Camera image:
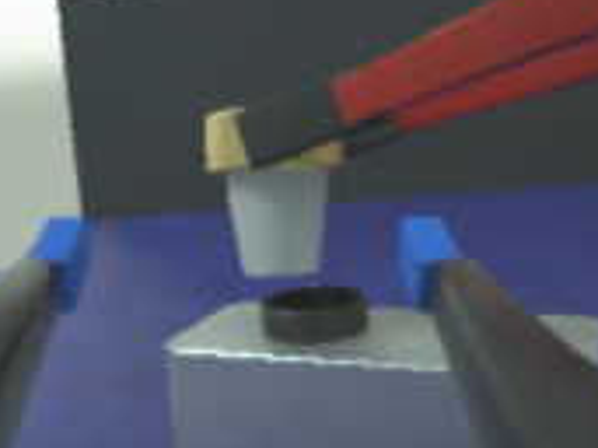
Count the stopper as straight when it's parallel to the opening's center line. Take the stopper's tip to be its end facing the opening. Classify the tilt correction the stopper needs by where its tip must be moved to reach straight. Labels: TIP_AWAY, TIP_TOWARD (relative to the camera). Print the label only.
TIP_AWAY
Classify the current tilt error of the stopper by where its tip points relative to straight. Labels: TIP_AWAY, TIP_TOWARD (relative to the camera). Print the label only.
TIP_TOWARD
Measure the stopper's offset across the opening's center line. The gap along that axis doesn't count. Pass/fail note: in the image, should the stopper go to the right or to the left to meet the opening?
To the right
